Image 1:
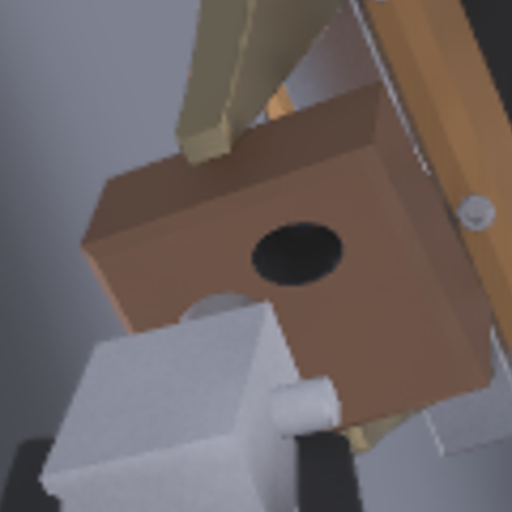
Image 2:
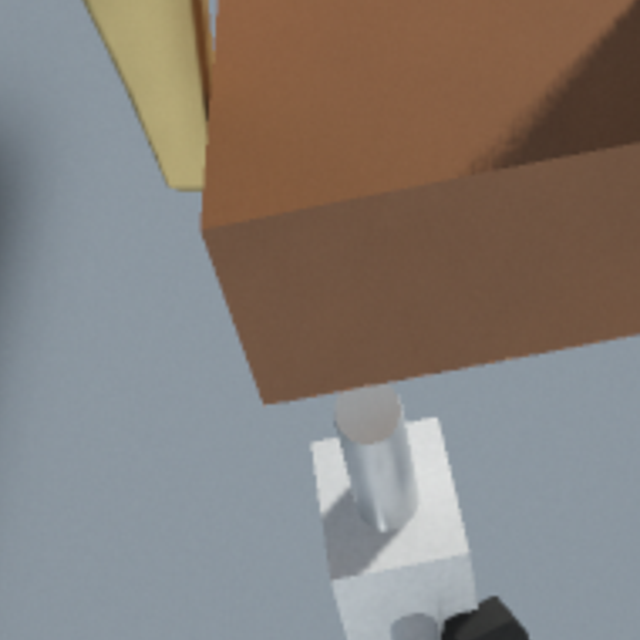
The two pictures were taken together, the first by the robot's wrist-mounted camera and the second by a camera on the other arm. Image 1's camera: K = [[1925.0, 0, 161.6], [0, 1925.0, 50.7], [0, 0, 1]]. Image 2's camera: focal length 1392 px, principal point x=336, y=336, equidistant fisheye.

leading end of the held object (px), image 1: x=223, y=319
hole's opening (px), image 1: x=297, y=254
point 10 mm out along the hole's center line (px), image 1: x=286, y=308
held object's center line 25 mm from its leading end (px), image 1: x=174, y=475
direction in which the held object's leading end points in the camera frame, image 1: [0.19, -0.37, 0.91]
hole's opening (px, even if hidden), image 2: x=378, y=286
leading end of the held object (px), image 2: x=367, y=410
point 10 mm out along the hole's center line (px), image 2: x=405, y=385
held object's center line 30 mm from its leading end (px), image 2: x=416, y=628
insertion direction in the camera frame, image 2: [-0.22, -0.73, -0.65]
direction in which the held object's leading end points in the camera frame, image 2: [-0.17, -0.74, -0.65]
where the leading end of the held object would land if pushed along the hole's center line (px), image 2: x=323, y=262
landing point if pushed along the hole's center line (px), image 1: x=245, y=235
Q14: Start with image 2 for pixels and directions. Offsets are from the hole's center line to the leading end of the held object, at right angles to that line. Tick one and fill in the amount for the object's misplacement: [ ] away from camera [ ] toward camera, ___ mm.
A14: Away from camera, 4 mm
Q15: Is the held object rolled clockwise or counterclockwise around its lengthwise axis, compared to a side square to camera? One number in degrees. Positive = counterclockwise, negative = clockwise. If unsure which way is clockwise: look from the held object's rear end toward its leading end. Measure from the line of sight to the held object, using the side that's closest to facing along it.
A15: 1.5
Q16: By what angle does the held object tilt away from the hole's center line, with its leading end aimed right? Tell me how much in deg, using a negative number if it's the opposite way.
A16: 2.7
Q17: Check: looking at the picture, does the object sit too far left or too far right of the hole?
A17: Too far left
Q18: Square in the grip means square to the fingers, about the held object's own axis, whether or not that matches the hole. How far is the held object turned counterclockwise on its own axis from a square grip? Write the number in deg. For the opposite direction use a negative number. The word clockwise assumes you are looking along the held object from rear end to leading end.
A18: 18.4
